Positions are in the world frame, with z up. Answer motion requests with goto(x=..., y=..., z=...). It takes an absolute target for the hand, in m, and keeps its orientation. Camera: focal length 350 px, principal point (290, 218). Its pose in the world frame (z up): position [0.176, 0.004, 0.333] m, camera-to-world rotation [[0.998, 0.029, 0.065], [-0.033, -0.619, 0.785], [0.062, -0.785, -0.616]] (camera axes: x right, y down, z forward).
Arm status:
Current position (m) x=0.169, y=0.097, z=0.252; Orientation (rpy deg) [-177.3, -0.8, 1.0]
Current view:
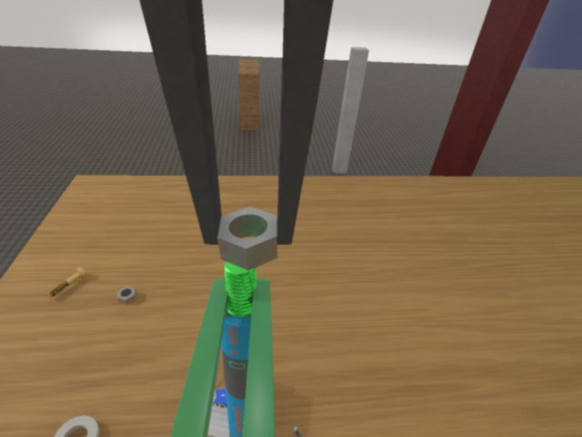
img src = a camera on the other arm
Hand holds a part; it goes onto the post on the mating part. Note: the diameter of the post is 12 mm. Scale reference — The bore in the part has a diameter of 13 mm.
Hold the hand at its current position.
goto(x=0.169, y=0.097, z=0.252)
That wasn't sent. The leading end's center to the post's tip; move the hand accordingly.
goto(x=0.165, y=0.098, z=0.244)
